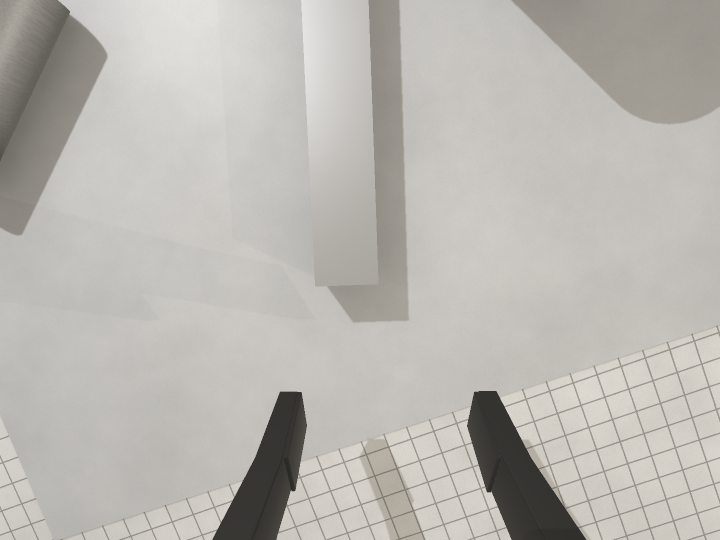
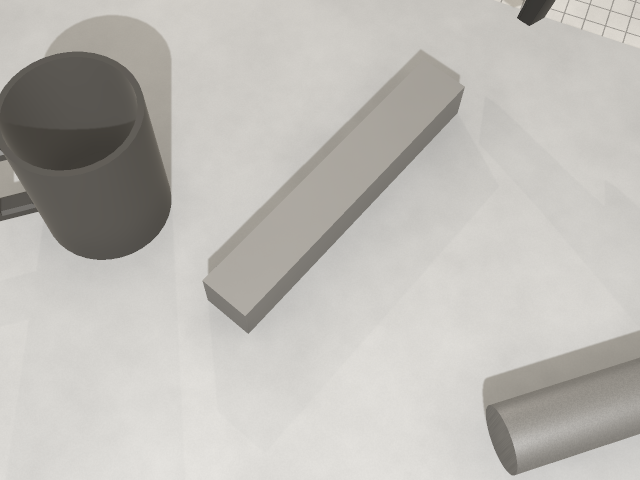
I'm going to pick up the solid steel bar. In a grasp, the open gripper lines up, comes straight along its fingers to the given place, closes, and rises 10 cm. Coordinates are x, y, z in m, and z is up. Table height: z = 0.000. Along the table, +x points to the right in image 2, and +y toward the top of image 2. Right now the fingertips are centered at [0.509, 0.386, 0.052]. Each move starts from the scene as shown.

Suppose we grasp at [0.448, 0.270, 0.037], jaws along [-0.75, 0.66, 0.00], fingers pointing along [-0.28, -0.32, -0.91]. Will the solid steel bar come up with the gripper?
No.

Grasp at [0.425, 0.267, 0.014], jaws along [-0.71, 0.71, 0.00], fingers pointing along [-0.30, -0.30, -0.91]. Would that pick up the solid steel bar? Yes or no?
Yes

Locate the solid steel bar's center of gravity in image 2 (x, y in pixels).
[340, 189]

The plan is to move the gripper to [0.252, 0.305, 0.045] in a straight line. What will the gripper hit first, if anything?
The mug

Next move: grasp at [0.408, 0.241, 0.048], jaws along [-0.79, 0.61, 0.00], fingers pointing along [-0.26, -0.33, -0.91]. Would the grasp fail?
Yes.

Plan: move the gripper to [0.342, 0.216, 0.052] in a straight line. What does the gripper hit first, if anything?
The mug

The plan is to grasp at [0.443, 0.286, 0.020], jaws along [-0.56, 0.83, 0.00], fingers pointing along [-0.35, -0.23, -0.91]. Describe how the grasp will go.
It swings in the fingers, since they grip too far from its center of mass.

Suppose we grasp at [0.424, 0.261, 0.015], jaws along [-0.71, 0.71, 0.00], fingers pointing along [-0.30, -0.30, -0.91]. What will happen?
It's held firmly, and lifts cleanly.
